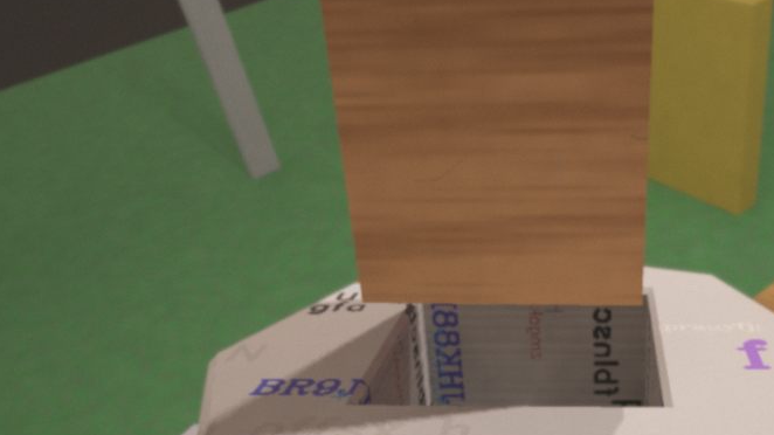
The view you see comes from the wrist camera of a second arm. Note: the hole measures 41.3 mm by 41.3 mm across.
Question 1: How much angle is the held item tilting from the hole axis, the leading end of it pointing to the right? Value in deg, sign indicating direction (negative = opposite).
-1
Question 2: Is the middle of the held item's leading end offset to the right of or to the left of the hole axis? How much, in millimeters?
left, 0.4 mm
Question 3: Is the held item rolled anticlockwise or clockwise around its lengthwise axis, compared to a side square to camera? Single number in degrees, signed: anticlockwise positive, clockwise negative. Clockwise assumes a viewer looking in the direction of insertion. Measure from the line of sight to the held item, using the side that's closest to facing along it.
-7
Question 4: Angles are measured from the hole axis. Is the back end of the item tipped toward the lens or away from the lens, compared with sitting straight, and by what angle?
Toward the lens, 2°
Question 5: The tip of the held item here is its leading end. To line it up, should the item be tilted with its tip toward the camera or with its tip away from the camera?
Tilt it 2° with its tip toward the camera.
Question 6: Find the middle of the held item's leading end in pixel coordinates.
(514, 254)
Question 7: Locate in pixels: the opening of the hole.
(521, 337)
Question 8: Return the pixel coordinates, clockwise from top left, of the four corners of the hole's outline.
(421, 290), (647, 289), (665, 403), (354, 401)
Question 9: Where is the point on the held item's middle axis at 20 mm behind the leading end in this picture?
(509, 118)
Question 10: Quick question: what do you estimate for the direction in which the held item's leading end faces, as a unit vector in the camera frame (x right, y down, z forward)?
[0.03, 0.90, 0.44]
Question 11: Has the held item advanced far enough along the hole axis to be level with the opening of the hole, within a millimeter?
no
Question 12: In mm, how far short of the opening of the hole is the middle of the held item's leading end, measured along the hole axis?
13.6 mm
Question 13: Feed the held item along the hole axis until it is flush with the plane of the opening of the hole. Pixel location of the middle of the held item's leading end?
(519, 336)
